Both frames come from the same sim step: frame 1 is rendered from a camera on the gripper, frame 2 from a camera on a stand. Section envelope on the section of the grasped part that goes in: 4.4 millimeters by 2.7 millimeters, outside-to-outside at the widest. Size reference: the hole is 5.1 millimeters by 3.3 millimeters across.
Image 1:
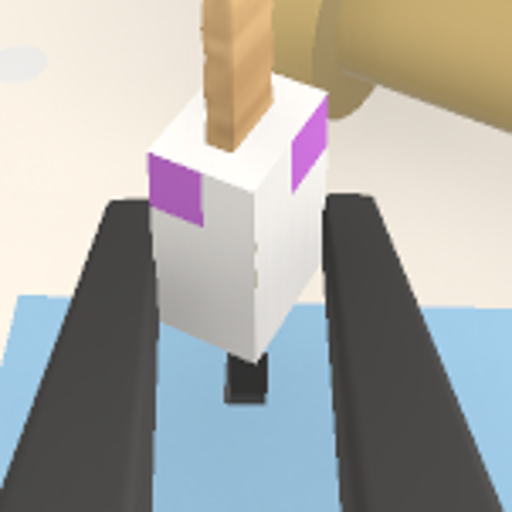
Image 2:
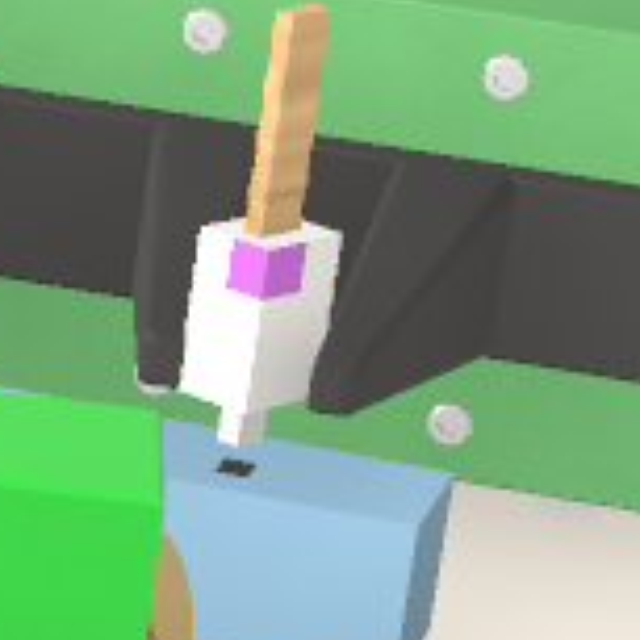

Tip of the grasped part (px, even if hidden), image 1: [243, 332]
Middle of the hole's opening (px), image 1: [246, 377]
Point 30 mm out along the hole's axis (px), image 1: [241, 103]
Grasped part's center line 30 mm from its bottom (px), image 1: [238, 51]
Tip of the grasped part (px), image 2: [240, 440]
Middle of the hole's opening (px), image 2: [236, 467]
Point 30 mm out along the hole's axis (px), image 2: [276, 197]
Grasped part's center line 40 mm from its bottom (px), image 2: [294, 76]
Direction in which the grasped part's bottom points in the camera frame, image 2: [-0.08, 0.93, 0.35]
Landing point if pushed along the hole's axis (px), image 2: [235, 472]
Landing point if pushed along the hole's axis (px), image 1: [244, 361]

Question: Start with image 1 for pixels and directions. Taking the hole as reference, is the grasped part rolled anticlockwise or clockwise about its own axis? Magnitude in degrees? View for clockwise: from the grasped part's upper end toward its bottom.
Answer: Clockwise, 26°

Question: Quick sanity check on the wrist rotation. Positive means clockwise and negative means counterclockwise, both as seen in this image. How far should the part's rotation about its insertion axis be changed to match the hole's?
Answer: -26°

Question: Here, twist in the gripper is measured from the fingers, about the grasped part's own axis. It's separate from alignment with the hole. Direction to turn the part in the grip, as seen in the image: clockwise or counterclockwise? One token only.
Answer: counterclockwise

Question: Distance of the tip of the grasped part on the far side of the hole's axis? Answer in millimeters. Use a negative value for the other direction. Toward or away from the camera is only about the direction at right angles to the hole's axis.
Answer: 1.6

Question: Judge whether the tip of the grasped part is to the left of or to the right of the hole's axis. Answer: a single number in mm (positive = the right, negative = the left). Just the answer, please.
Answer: -0.2
